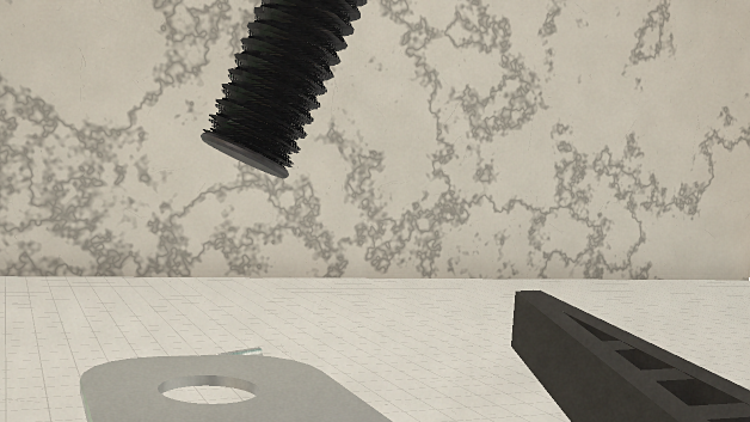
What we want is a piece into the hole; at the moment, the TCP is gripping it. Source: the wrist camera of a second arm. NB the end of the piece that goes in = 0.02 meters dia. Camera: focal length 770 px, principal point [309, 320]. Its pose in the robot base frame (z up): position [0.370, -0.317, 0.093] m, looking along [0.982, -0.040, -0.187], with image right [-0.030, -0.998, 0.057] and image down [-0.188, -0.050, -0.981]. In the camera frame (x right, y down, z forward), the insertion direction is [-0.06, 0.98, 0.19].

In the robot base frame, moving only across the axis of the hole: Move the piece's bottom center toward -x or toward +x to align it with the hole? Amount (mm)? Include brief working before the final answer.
Move to the right ≈ -5.3 mm, along [0.07, -1.00, 0.00]
Move further from the camera ≈ -0.9 mm, along [1.00, 0.07, 0.00]
x: -5.3 × 0.07 + -0.9 × 1.0 = -1.3 mm
Answer: 1.3 mm -x

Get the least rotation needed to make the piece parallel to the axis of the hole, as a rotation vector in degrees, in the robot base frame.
[-21, -5, 0]

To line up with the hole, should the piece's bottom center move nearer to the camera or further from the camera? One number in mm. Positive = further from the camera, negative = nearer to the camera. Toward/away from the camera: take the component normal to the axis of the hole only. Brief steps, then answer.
Bottom at [243, 159], hole at [209, 388]
Gap along the axis ≈ 47.8 mm
Pushed straight in, it lands at [234, 388]
Its miss has a component of 1.1 px further from the camera
Scale that way ≈ 1.31 px/mm
Offset = 1.1 / 1.31 = 0.8 mm
Answer: -0.8

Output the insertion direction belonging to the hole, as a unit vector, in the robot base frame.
[0.00, 0.00, -1.00]

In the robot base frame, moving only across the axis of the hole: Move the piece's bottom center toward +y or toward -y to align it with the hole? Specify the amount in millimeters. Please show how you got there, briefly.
Move to the right ≈ -5.3 mm, along [0.07, -1.00, 0.00]
Move further from the camera ≈ -0.9 mm, along [1.00, 0.07, 0.00]
y: -5.3 × -1.0 + -0.9 × 0.07 = 5.2 mm
Answer: 5.2 mm +y

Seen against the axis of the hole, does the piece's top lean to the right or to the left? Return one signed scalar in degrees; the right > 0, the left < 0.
22

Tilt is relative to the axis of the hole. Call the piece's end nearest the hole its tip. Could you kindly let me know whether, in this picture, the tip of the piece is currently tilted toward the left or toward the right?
The tip is tilted toward the left.

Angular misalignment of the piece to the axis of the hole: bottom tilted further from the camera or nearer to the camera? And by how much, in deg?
3° nearer

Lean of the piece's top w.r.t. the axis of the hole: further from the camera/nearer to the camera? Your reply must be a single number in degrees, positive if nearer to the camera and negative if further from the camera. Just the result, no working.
-3

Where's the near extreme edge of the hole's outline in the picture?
[207, 403]

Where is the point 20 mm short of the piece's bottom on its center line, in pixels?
[284, 66]

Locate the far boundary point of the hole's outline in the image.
[210, 375]

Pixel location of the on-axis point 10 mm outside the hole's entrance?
[210, 342]

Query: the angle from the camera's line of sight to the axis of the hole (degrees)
74

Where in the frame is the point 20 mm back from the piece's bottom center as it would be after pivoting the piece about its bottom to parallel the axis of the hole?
[247, 55]

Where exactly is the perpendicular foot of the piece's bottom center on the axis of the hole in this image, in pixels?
[217, 157]
